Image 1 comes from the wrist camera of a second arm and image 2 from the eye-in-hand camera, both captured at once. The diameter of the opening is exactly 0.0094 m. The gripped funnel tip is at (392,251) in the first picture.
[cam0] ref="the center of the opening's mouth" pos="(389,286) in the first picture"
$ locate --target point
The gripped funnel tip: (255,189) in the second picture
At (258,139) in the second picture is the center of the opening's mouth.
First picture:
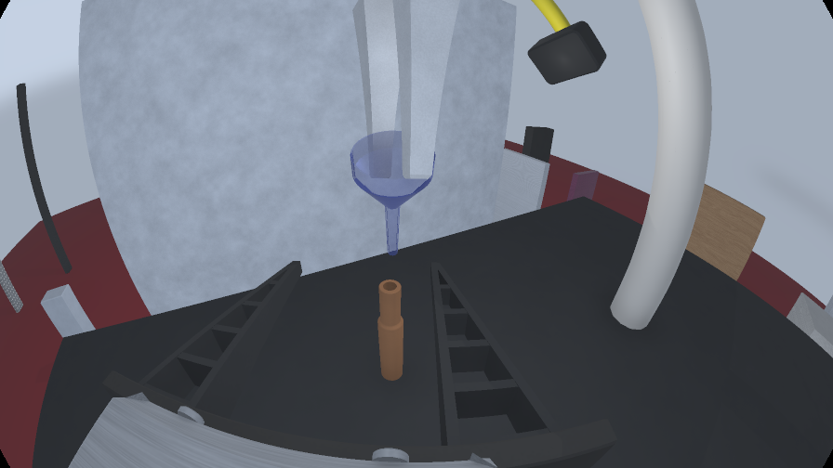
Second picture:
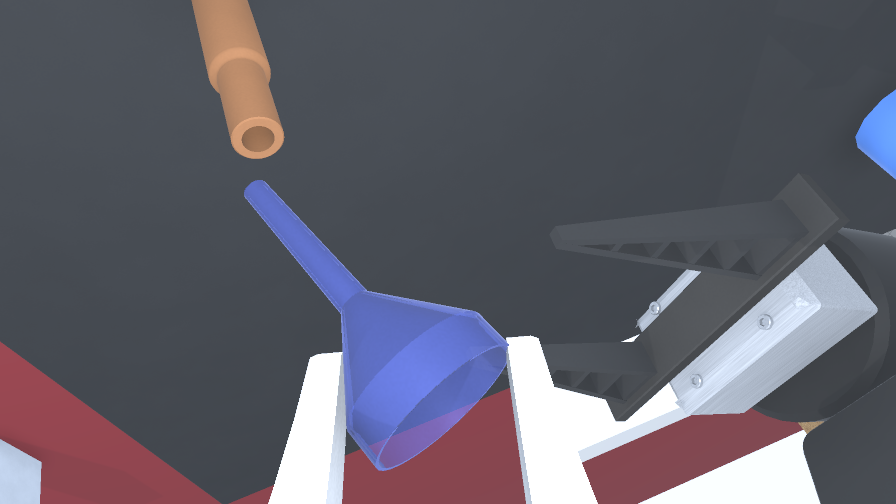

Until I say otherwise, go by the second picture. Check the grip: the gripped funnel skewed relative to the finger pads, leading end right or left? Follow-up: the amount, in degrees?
37° left
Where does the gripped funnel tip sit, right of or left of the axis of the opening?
Left
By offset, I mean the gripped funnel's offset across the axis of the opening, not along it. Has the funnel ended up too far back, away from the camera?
No
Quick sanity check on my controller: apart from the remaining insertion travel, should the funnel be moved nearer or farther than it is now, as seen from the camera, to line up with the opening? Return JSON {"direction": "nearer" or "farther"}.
{"direction": "farther"}
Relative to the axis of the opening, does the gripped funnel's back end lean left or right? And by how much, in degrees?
21° right
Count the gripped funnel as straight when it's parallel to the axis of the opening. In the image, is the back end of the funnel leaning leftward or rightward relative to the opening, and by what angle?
Rightward, 21°
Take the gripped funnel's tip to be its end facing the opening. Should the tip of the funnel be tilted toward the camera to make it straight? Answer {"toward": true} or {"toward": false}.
{"toward": false}
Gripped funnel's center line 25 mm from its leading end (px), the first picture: (392,226)
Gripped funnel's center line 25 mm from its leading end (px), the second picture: (309,251)
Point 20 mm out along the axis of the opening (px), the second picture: (270,183)
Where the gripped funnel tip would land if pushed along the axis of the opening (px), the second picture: (240,133)
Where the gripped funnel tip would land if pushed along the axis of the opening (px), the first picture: (392,281)
